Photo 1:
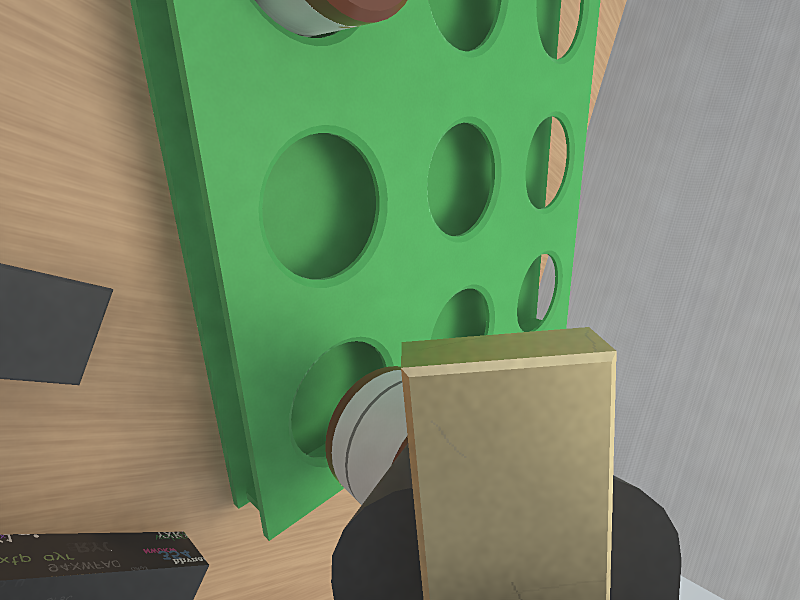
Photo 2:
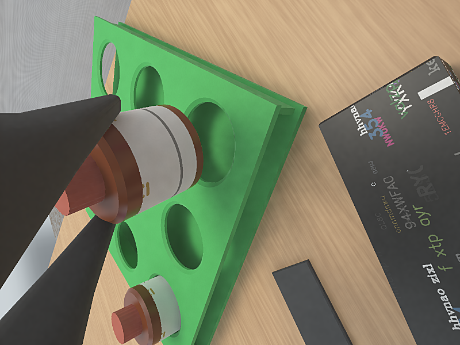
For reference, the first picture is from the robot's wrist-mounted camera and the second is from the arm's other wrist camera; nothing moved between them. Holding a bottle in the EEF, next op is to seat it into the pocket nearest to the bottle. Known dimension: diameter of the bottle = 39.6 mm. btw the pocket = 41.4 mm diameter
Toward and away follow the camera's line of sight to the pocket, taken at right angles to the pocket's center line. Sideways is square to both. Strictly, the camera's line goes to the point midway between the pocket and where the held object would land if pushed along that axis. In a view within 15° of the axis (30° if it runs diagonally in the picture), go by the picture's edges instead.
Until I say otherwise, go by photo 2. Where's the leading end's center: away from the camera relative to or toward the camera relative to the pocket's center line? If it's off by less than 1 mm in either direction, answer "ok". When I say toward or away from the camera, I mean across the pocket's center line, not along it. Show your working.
Photo 2: leading end at (175, 147), pocket at (203, 143)
Photo 1: leading end at (381, 427), pocket at (347, 402)
Let g be the gap along the axis, d the offset away from photo 2's camera, and s the offset downward in photo 2
s ≈ 0.8 mm
In photo 2 it looks 13.3 mm out along the axis: 0.78 g + 0.62 d = 13.3
In photo 1 it looks 1.3 mm across the axis (down is positive): -0.97 d - 0.24 s = 1.3
Solving: g = 18.3 mm, d = -1.5 mm
Final answer: toward
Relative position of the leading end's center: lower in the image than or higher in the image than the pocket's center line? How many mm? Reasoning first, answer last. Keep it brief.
Leading end at (175, 147), pocket at (203, 143)
Gap along the axis ≈ 18.2 mm
Pushed straight in, it lands at (205, 145)
Its miss has a component of 1.7 px down in the image
Scale that way ≈ 1.98 px/mm
Offset = 1.7 / 1.98 = 0.9 mm
Final answer: 0.9 mm lower
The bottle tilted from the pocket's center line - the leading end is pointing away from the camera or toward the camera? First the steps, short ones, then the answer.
Leading end at (175, 147)
30 mm back along its center line: (115, 167)
If it were straight, that would be at (108, 152)
The difference has a component of 2.7 px toward the camera
At about 0.99 px/mm, that's 2.7 / 0.99 = 2.7 mm
Its tail end leans asin(2.7 / 30) = 5° that way, so its leading end points away from the camera
Final answer: away
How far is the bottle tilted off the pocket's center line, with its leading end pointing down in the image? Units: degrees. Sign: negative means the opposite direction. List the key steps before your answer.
Leading end at (175, 147)
30 mm back along its center line: (115, 167)
If it were straight, that would be at (108, 152)
The difference has a component of 15.3 px down in the image
At about 2.61 px/mm, that's 15.3 / 2.61 = 5.9 mm
Its tail end leans asin(5.9 / 30) = 11° that way, so its leading end points up in the image
Final answer: -11
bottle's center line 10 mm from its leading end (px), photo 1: (400, 440)
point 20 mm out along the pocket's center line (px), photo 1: (389, 427)
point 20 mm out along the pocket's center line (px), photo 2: (169, 146)
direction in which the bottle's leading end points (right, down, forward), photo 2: [0.63, -0.32, 0.71]
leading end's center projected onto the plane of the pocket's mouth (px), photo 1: (343, 404)
